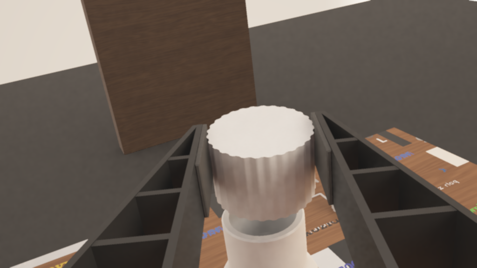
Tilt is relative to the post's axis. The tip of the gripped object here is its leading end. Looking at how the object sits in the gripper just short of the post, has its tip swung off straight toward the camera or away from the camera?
Its tip has swung 3° away from the camera.
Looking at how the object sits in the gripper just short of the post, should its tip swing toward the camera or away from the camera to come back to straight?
Its tip should swing 3° toward the camera.
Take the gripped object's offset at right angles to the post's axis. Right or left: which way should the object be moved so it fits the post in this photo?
left
